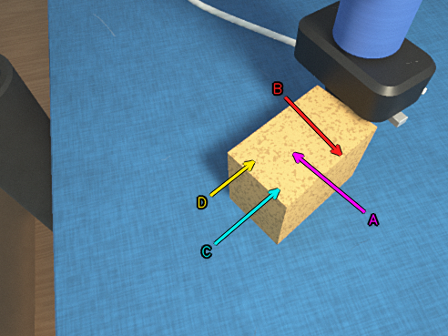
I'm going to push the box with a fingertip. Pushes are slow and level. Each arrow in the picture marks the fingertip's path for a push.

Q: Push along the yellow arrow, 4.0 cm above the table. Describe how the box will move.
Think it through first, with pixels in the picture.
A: The push goes from [211, 194] to [252, 162].
In the picture, it goes mostly right.
The center of mass is at [297, 165]. Projected to the push's height, it's at [298, 158].
The push's line passes above the center of mass.
Pushing right, above the center of mass, turns it clockwise.
Answer: It slides, and turns clockwise by about 10° (seen from above).
